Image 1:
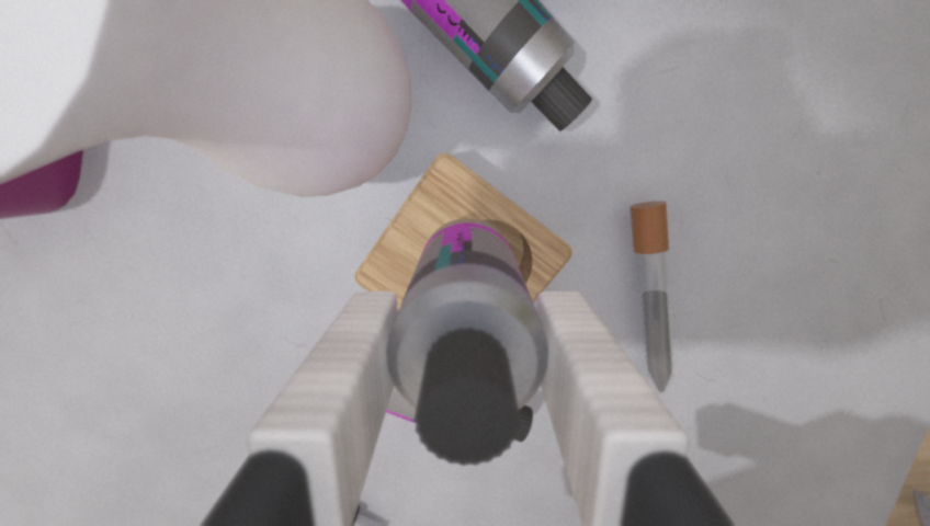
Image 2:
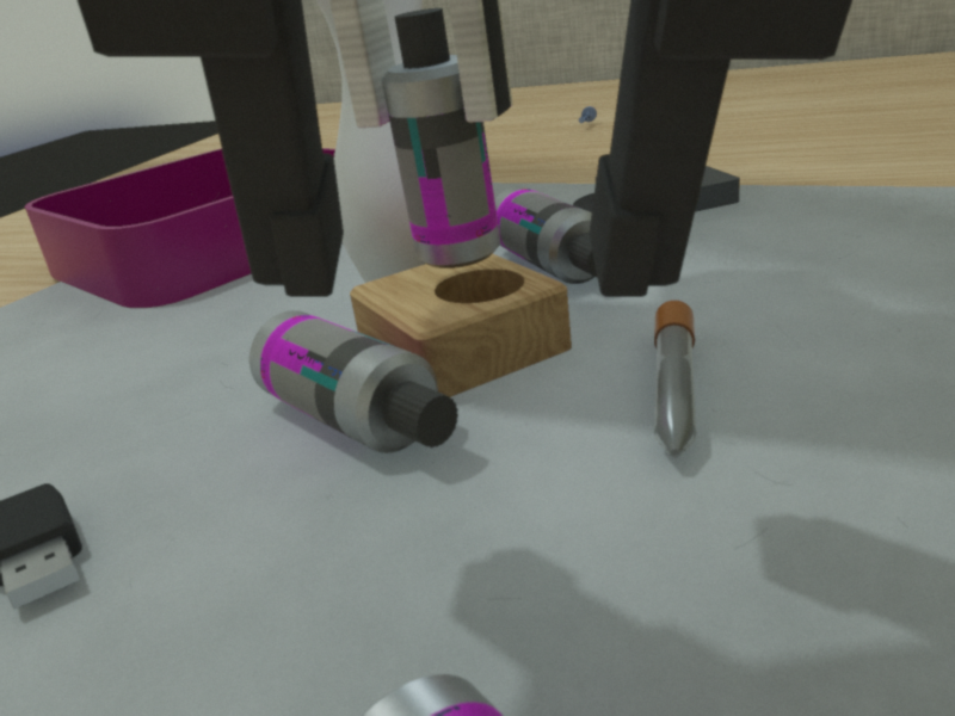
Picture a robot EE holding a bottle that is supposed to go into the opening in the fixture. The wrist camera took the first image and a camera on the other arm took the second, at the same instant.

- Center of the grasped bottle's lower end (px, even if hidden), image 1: (467, 260)
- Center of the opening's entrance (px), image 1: (488, 263)
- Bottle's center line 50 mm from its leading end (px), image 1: (467, 359)
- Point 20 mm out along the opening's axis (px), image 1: (493, 283)
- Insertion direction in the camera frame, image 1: [0.00, -0.24, 0.97]
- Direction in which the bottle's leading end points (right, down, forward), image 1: [0.01, -0.29, 0.96]
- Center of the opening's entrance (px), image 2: (479, 285)
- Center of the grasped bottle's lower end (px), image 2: (459, 254)
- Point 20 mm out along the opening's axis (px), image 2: (470, 216)
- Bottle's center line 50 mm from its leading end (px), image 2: (428, 70)
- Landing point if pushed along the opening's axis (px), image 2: (463, 281)
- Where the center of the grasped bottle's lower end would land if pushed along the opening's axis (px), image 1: (467, 254)
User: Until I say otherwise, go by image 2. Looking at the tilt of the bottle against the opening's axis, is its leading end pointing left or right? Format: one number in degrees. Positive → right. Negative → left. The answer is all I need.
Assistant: 1.5
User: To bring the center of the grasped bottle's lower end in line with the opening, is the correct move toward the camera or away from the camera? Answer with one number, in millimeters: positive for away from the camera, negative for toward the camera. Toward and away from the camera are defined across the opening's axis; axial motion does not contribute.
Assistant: -5
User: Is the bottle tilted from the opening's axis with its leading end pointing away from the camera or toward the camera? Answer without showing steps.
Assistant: Away
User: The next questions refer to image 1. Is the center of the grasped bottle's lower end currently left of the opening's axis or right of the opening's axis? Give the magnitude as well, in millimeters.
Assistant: Left, 6 mm
